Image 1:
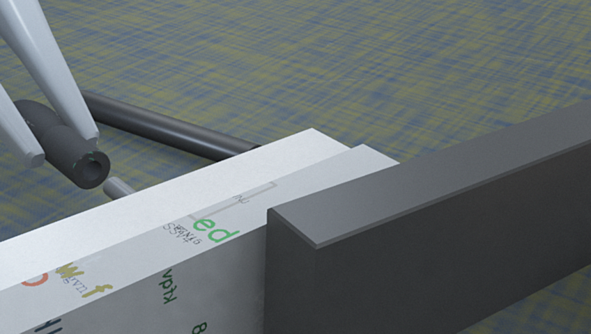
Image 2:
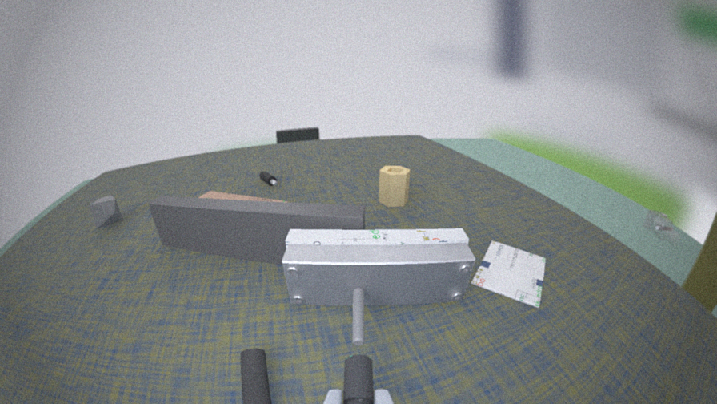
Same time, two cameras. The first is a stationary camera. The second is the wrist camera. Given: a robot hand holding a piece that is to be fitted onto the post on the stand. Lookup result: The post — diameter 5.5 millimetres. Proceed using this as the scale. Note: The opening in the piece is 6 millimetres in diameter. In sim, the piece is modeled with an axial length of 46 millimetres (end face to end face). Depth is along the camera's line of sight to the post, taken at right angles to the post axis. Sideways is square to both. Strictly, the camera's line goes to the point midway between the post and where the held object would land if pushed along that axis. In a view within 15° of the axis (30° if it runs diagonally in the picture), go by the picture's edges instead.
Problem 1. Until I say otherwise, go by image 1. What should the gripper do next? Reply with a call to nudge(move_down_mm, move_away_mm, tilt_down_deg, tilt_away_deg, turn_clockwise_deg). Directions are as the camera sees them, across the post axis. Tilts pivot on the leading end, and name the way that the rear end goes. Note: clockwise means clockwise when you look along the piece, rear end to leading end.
nudge(0.0, 0.0, 0, 0, 0)

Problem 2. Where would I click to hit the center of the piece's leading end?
(92, 170)

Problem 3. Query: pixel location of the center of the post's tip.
(110, 185)

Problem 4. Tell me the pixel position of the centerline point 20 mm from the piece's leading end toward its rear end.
(57, 143)

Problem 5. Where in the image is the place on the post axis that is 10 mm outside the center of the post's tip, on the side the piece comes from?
(91, 170)

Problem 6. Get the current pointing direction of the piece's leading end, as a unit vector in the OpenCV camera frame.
[0.66, 0.39, -0.64]

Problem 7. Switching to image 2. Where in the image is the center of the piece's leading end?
(358, 361)

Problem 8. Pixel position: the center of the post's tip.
(358, 342)

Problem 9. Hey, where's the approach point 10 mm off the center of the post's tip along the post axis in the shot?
(358, 361)

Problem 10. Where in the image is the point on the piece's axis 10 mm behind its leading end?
(358, 381)

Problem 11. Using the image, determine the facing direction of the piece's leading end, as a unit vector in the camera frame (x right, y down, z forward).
[0.00, -0.43, 0.90]

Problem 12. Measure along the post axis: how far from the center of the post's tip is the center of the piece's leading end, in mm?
10 mm

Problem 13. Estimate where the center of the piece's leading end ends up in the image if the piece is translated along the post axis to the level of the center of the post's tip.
(358, 342)

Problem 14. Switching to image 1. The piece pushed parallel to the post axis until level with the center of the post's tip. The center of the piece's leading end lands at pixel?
(110, 185)
